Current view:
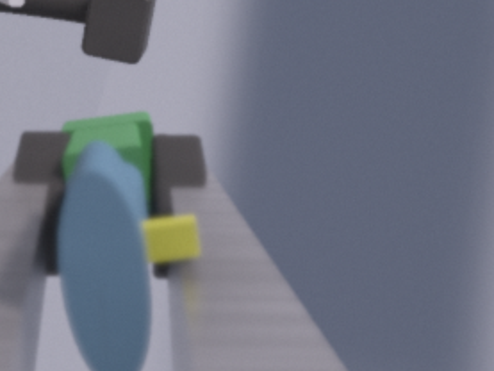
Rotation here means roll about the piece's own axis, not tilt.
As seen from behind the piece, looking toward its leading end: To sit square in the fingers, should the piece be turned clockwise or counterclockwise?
clockwise
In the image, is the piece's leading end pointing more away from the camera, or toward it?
away
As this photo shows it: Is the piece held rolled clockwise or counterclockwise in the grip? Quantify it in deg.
9.0° counterclockwise
